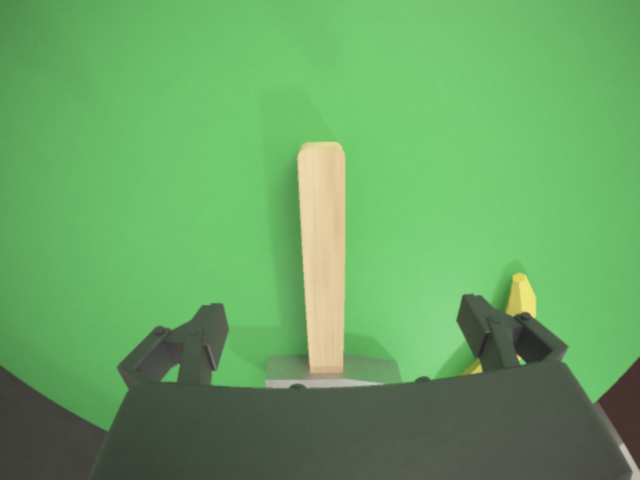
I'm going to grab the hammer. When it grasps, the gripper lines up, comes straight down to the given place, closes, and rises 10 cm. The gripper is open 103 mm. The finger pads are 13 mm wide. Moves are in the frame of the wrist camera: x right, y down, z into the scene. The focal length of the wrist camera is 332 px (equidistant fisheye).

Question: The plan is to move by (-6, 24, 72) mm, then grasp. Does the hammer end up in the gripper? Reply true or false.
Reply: true

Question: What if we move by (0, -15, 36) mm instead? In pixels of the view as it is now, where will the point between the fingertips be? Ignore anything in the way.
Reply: (340, 271)

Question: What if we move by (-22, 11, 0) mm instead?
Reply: (293, 339)
